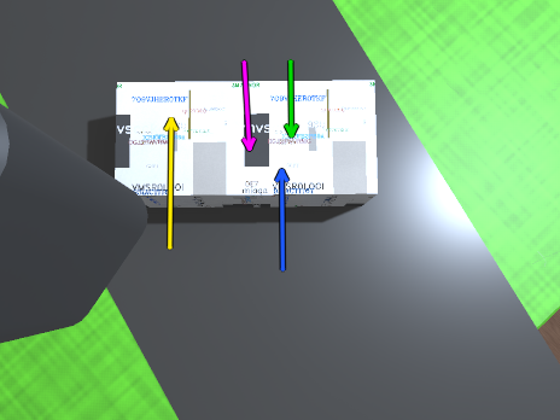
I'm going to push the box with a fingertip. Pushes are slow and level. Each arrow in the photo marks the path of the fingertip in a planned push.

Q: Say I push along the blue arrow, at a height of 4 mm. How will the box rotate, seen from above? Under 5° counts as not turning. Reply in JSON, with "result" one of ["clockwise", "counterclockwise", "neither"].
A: {"result": "counterclockwise"}
